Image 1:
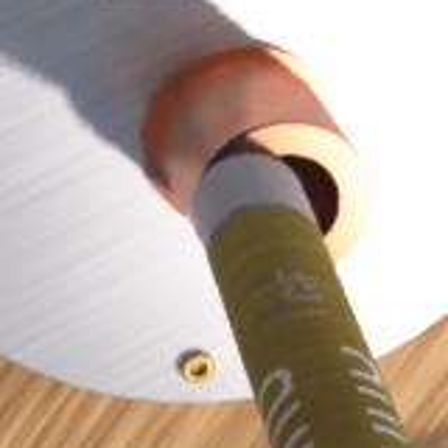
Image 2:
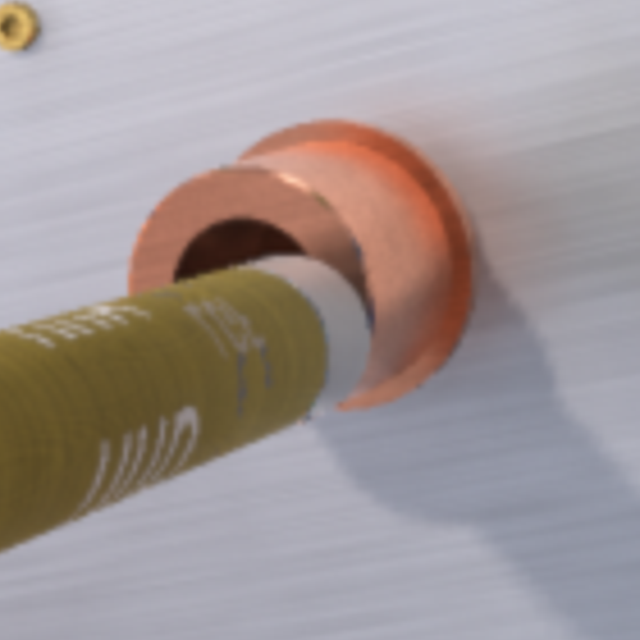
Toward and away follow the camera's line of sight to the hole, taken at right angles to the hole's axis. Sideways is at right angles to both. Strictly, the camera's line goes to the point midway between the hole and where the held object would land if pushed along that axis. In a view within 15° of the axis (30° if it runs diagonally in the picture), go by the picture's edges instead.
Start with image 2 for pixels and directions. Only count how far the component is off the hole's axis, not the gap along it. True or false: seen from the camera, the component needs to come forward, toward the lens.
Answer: False
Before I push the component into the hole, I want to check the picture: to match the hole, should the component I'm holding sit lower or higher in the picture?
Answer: higher
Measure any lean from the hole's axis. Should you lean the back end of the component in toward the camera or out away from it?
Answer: away
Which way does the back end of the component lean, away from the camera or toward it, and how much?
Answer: Toward the camera, 6 degrees.
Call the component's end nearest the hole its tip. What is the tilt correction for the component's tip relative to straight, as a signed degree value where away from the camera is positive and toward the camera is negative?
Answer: -6°
